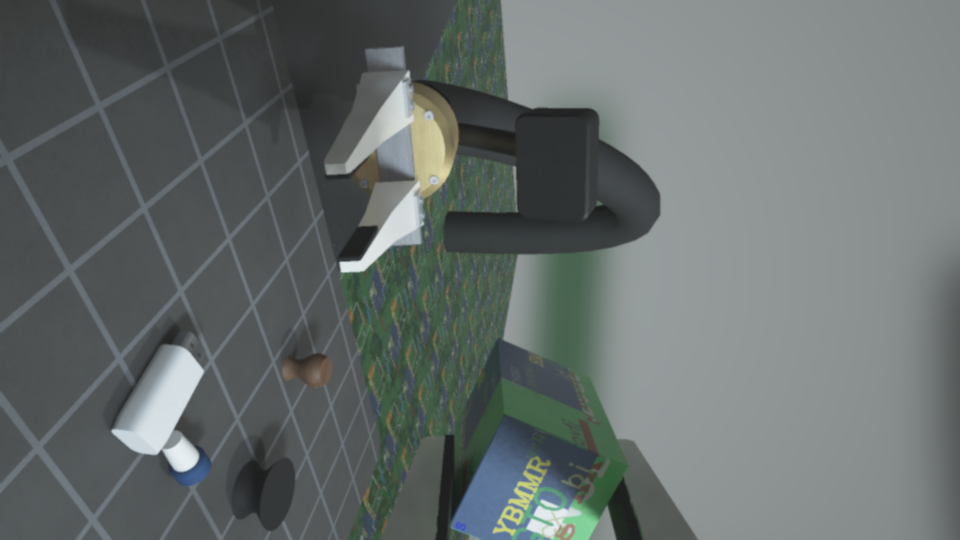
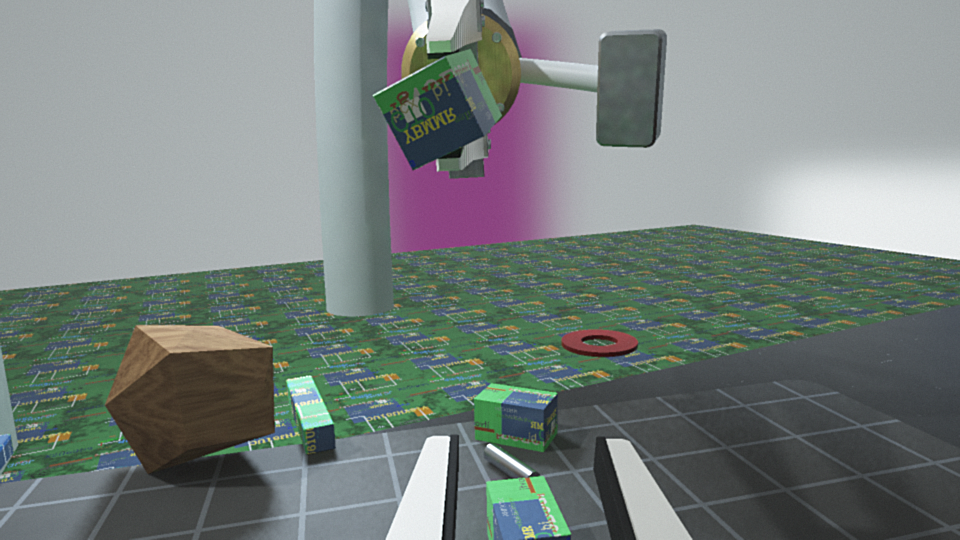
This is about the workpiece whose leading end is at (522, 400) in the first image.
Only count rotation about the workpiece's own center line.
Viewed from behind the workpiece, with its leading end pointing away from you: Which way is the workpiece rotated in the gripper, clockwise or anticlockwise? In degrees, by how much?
24° clockwise
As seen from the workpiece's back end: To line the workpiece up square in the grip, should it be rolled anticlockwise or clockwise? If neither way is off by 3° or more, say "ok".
Anticlockwise
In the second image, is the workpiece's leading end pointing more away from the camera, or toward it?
Toward
